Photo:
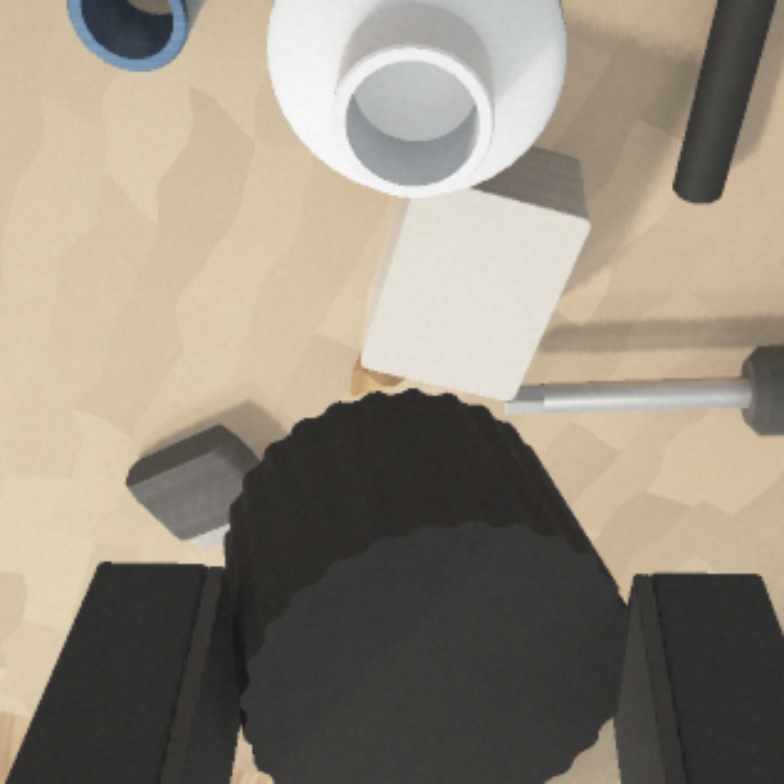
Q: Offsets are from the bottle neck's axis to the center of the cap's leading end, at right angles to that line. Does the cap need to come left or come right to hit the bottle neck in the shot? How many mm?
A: Left, 0.7 mm
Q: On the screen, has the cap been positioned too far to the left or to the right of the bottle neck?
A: It has been positioned too far to the right.
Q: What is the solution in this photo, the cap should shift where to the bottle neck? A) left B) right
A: A
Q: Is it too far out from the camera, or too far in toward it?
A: Too far out from the camera, 0.7 mm.
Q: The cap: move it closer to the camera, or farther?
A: Closer
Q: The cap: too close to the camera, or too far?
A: Too far
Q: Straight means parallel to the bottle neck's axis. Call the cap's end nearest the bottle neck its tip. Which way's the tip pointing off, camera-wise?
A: Away from the camera.
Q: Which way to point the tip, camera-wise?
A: Toward the camera.
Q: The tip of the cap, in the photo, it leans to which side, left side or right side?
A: left
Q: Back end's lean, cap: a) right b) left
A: a
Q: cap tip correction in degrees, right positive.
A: 13
